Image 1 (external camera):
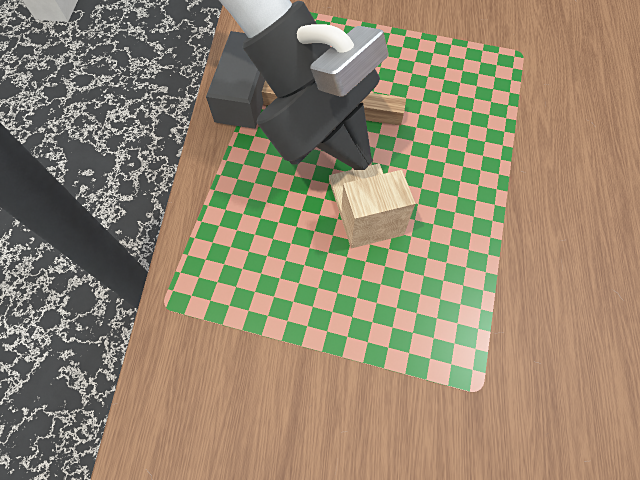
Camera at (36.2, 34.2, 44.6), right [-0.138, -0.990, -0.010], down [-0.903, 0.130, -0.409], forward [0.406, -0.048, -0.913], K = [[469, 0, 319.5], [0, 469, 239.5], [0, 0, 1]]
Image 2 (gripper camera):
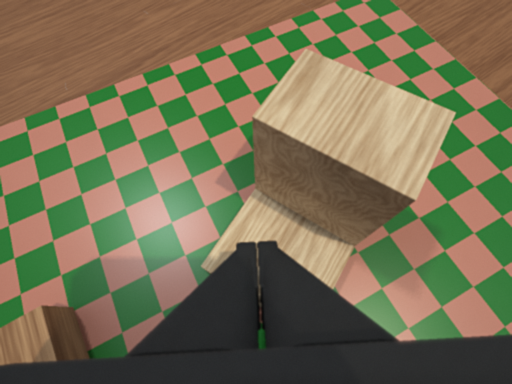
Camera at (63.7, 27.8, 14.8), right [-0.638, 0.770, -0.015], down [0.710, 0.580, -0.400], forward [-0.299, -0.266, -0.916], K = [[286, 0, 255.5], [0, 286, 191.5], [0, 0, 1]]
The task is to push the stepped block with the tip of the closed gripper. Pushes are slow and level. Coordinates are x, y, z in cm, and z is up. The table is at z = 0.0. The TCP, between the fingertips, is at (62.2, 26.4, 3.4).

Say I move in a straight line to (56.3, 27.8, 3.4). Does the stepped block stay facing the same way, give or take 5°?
No

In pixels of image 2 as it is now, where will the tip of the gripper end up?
(367, 176)
